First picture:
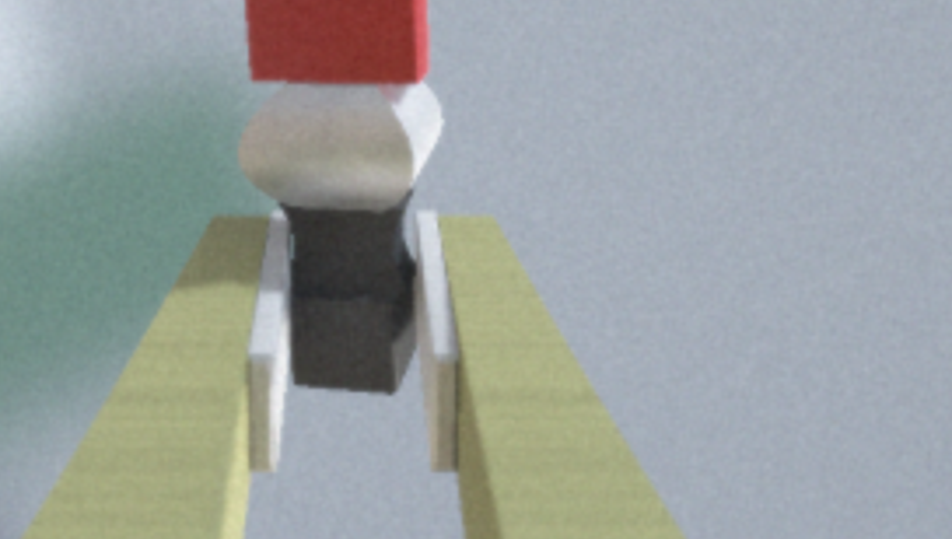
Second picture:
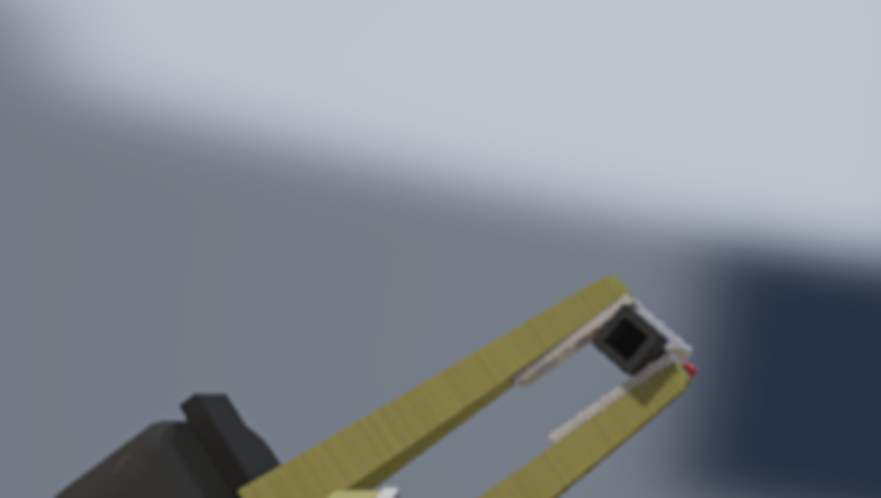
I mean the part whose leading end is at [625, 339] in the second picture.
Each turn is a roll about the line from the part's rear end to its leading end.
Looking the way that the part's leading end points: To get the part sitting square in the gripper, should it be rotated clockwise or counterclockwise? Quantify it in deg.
Counterclockwise, 15 degrees
